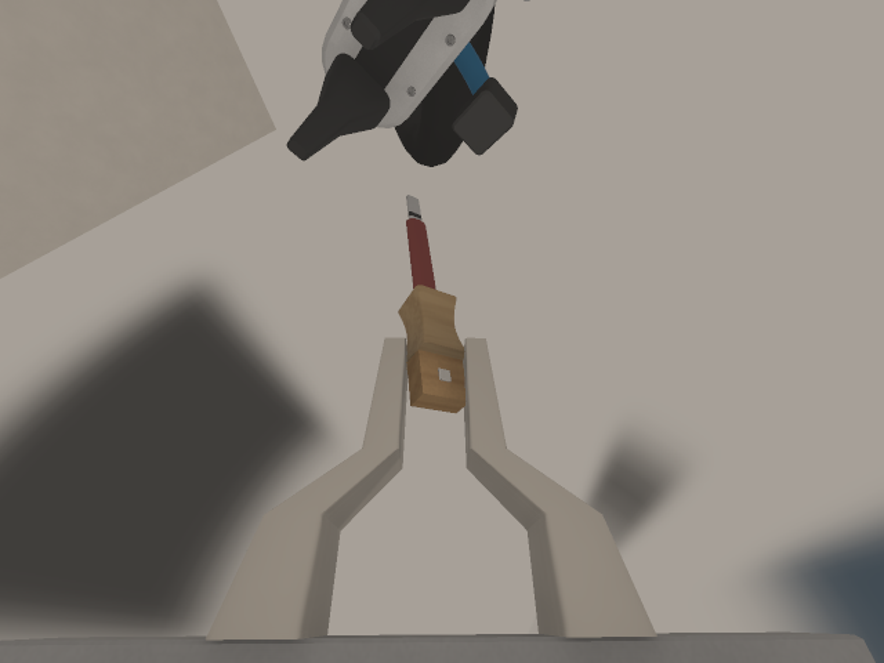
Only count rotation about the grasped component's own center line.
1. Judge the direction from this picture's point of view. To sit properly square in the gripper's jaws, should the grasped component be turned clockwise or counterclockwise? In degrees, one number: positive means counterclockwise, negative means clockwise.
+30

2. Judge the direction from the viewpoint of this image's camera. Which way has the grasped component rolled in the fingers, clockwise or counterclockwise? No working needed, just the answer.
clockwise

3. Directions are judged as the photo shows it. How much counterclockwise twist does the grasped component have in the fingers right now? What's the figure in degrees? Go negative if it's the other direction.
-30

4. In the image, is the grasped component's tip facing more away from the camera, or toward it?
away
